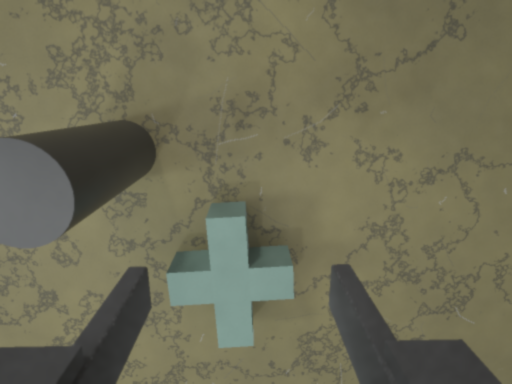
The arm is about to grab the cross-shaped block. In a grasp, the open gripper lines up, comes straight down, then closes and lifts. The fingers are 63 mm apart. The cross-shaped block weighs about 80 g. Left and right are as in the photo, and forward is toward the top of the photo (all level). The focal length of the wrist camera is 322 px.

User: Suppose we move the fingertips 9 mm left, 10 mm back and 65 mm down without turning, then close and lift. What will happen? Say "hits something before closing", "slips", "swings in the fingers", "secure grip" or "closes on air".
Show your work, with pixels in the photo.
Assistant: Open fingertips: [170, 237] and [284, 236]
Their height above the table: 34 mm
Way in: clear.
Between the pads: nothing. They close 6 mm short of it.
Answer: closes on air

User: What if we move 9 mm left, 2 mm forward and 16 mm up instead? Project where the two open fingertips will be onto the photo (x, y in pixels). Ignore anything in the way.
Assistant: [106, 309] and [313, 306]

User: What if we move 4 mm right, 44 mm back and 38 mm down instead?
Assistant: [188, 322] and [313, 320]

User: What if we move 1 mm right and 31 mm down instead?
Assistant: [172, 248] and [313, 246]

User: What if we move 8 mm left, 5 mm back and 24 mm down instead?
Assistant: [150, 266] and [297, 264]

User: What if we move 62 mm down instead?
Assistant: [184, 222] and [301, 221]

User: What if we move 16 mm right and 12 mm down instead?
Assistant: [199, 269] and [361, 267]

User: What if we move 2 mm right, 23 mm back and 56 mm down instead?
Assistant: [189, 267] and [306, 265]

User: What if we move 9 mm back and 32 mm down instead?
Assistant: [172, 266] and [311, 264]
